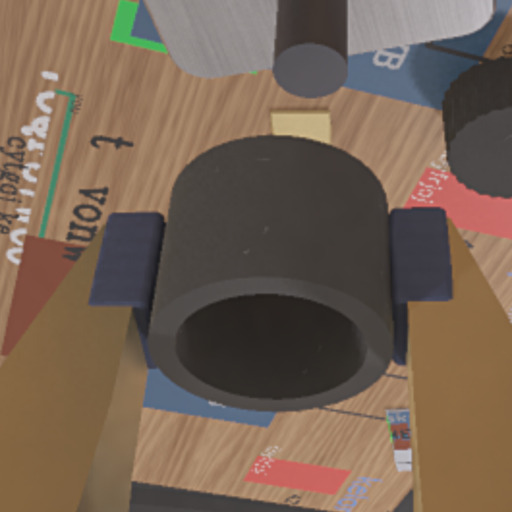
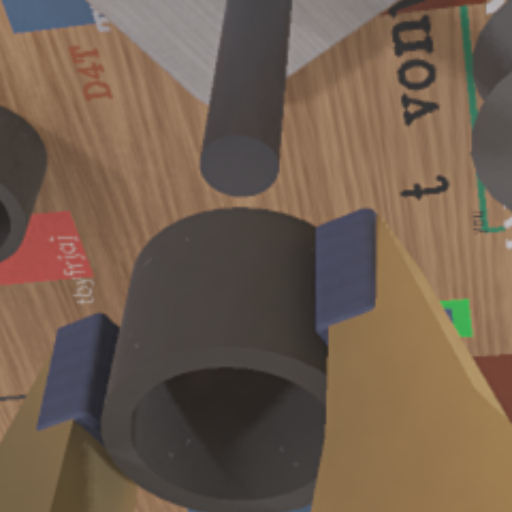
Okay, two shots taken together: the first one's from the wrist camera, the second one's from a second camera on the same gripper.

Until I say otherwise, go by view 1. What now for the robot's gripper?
It's lined up and straight, so slide it straight on.
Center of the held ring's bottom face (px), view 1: [279, 207]
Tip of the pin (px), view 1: [310, 71]
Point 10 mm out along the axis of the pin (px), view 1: [308, 118]
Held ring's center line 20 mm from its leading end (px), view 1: [271, 336]
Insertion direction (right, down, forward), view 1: [0.01, -0.67, 0.74]
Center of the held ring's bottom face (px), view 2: [247, 293]
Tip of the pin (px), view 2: [239, 166]
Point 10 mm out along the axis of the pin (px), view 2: [233, 212]
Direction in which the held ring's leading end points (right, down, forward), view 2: [0.04, -0.58, 0.81]
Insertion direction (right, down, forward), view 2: [0.04, -0.58, 0.81]
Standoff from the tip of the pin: 26.9 mm
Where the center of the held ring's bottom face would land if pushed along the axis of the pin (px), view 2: [260, 158]
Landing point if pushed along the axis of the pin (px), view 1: [287, 71]
